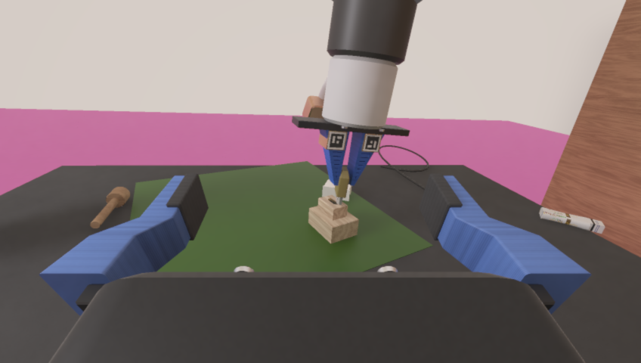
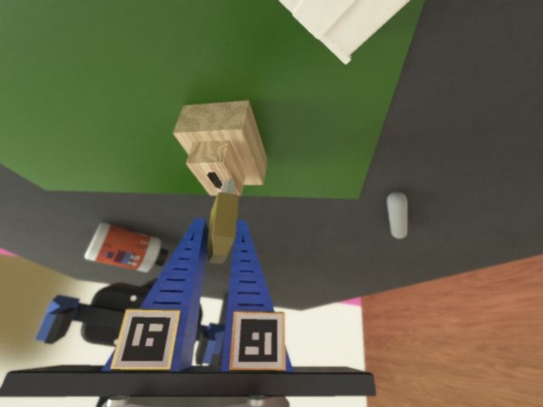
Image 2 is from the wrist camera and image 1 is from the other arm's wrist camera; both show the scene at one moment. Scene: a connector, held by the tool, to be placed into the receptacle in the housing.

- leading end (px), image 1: (338, 201)
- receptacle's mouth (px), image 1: (332, 201)
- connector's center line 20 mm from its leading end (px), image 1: (341, 183)
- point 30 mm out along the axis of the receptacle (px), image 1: (335, 173)
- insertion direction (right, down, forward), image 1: [-0.05, 0.92, 0.38]
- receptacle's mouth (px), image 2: (215, 181)
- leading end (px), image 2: (226, 186)
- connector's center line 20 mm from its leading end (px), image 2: (221, 225)
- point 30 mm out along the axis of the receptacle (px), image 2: (200, 242)
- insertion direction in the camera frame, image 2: [0.10, -0.87, 0.48]
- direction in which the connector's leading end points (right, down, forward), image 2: [0.01, -0.88, 0.48]
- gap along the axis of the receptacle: 0.6 mm
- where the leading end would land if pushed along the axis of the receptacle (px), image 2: (226, 185)
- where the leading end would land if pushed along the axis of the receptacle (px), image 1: (338, 202)
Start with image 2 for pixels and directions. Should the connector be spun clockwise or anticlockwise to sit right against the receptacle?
anticlockwise
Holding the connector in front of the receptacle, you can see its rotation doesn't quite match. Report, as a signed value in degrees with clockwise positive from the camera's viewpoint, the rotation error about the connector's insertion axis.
+31 degrees
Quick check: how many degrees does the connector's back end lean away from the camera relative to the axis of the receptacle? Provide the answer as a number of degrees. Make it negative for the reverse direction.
-2
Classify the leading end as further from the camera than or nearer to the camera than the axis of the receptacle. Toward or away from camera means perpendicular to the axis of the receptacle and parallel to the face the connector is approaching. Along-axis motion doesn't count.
further
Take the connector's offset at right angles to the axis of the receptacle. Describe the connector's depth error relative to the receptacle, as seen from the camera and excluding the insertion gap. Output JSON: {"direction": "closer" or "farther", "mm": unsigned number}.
{"direction": "farther", "mm": 1.6}
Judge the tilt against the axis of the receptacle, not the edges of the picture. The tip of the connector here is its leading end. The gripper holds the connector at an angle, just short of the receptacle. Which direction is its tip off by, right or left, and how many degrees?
Left, 5 degrees
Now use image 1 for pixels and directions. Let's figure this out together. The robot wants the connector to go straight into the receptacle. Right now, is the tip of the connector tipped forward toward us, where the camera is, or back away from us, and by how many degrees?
Forward toward us, 3 degrees.
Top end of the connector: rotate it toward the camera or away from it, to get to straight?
Toward
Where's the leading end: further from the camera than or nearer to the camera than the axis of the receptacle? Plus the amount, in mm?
0.6 mm nearer
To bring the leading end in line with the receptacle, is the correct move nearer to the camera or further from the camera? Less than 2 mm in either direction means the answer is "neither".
neither
